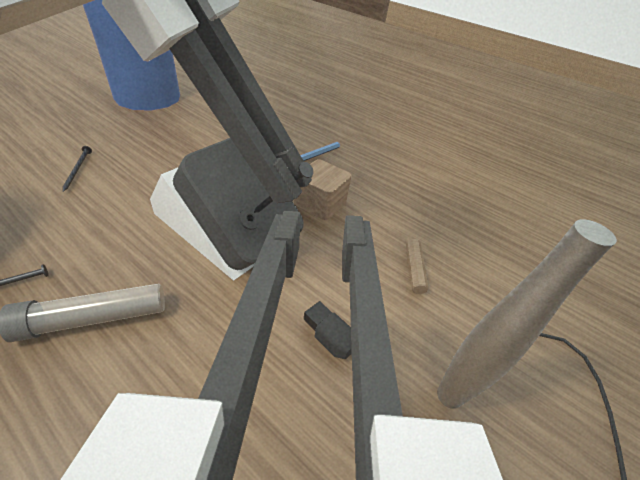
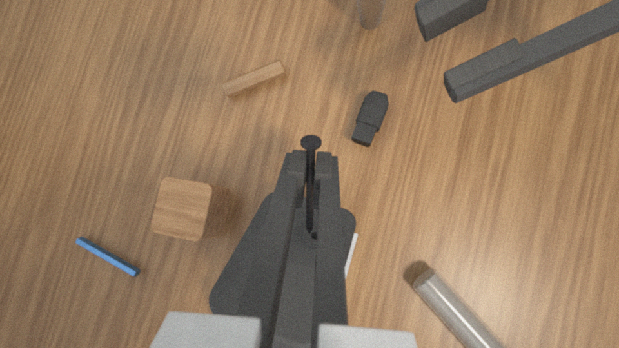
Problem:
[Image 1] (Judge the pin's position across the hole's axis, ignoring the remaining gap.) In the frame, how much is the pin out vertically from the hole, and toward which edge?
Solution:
3 mm, toward the top edge
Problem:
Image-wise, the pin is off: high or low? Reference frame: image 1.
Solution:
High
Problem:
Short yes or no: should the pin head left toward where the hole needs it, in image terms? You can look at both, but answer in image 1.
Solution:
Yes
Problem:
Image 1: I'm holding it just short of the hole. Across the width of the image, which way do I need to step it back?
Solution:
To the left.
